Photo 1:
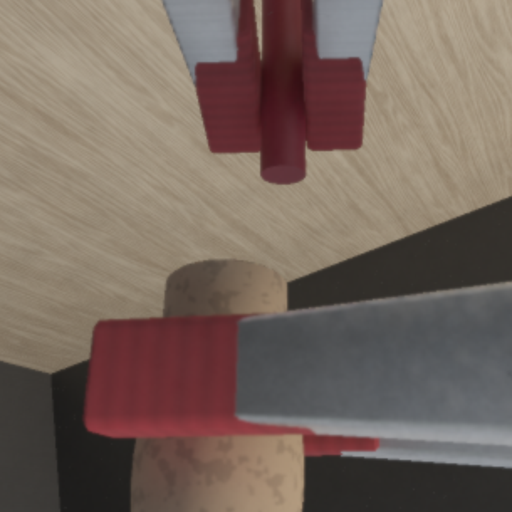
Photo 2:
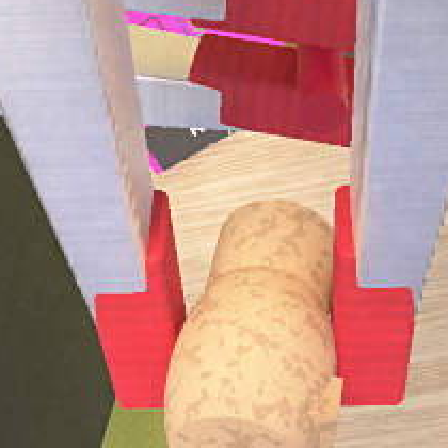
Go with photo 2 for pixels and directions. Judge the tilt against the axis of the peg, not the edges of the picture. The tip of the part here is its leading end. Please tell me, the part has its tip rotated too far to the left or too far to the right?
Too far to the right.
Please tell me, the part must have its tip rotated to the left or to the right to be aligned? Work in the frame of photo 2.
To the left.
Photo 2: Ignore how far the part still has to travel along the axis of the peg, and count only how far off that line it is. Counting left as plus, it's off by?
6 mm
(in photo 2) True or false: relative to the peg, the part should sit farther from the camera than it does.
False
